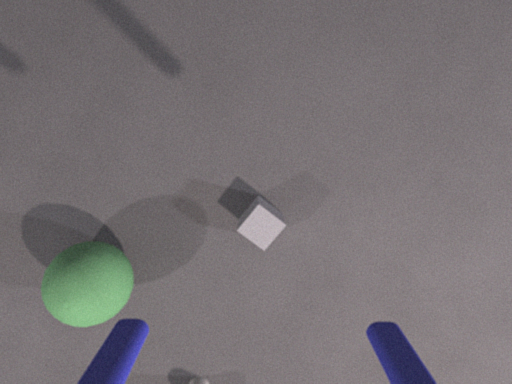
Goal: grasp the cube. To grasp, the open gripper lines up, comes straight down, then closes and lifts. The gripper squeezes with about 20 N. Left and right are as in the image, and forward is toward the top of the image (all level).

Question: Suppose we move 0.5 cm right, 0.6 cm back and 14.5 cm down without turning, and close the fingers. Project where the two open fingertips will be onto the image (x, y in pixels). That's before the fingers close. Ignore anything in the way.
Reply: [209, 222] and [314, 224]

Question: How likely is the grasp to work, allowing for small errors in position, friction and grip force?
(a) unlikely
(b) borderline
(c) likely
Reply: c

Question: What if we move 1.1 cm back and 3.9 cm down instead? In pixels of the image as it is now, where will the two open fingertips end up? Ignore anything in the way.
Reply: [173, 298] and [340, 300]

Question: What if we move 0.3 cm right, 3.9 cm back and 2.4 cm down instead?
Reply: [175, 364] and [349, 366]
